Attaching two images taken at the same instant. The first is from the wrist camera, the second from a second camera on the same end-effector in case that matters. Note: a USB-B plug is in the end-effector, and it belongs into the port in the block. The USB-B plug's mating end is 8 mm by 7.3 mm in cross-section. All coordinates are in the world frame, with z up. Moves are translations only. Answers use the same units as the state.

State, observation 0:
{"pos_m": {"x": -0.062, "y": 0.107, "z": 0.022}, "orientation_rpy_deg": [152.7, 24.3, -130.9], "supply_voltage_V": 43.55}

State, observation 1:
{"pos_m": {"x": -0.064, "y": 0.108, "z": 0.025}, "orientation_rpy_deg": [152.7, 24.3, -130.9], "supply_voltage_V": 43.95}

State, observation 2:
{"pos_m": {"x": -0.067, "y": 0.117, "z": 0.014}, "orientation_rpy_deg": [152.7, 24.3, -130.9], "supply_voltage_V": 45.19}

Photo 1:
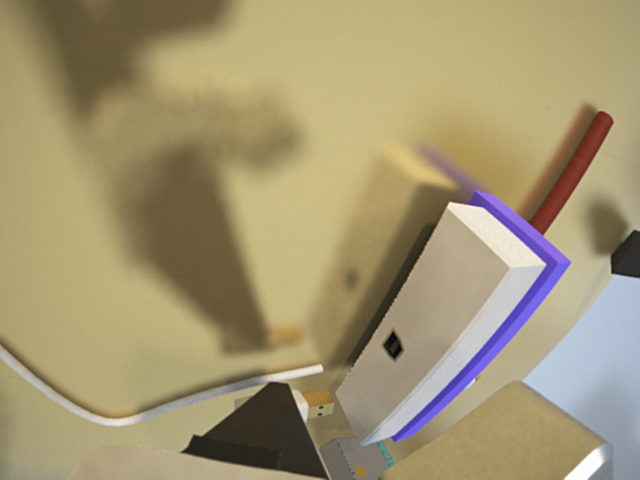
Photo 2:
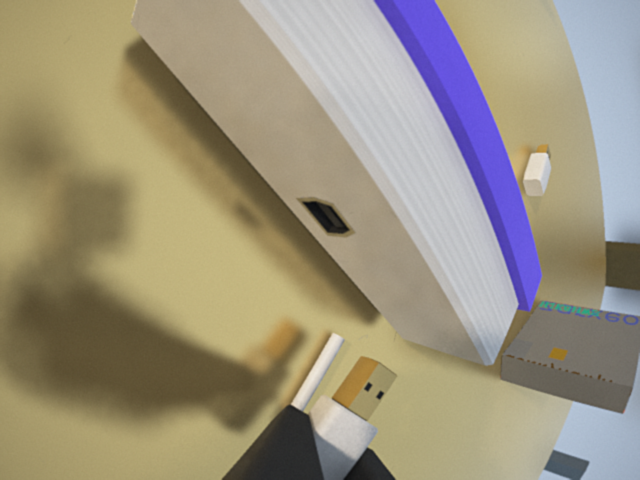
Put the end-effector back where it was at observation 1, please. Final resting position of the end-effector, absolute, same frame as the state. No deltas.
{"x": -0.064, "y": 0.108, "z": 0.025}
